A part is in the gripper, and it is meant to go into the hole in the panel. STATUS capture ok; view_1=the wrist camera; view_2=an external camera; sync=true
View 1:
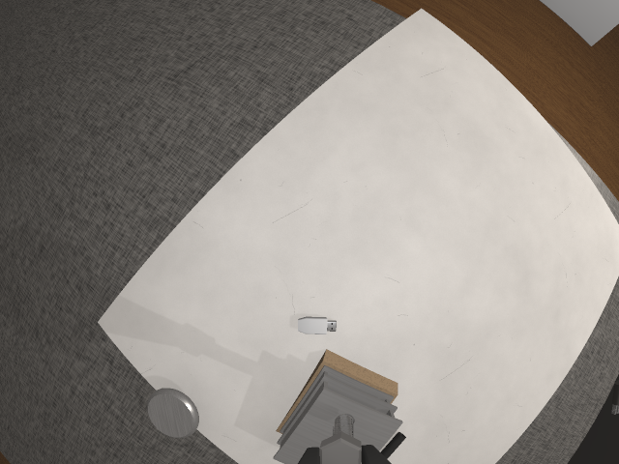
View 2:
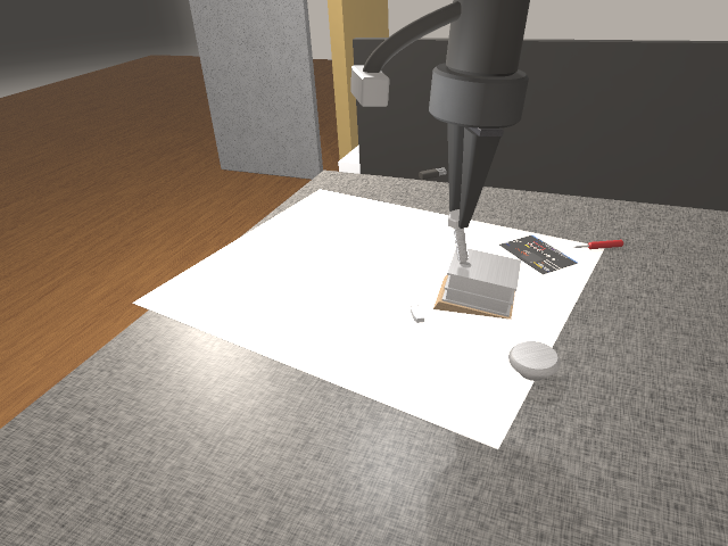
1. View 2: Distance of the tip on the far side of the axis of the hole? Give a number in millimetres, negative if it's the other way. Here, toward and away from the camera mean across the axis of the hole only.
-3.2
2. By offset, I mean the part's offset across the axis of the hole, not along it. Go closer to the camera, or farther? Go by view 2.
Farther.
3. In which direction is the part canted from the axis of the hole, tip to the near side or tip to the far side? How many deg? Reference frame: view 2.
Far side, 12°
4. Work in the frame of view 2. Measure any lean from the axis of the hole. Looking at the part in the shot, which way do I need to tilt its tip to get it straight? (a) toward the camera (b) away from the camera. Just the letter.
a
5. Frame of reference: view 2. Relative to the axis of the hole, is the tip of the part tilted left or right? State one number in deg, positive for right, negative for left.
14
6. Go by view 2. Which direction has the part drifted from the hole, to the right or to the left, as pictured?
It has drifted to the left.
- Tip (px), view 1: (343, 422)
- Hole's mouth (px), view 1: (344, 421)
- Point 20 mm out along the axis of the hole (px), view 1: (346, 439)
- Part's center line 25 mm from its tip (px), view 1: (342, 435)
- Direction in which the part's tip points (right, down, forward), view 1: [0.14, 0.29, 0.95]
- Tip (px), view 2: (462, 259)
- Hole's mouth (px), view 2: (465, 264)
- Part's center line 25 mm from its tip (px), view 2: (460, 240)
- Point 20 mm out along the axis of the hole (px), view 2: (469, 248)
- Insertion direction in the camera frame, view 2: [-0.09, 0.83, 0.55]
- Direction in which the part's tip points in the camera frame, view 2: [0.21, 0.73, 0.65]
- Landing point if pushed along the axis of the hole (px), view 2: (461, 265)
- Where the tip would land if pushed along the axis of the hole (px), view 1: (343, 415)
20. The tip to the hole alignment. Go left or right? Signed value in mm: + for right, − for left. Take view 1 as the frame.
0.6
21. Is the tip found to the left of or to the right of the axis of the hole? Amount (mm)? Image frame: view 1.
Left, 0.6 mm
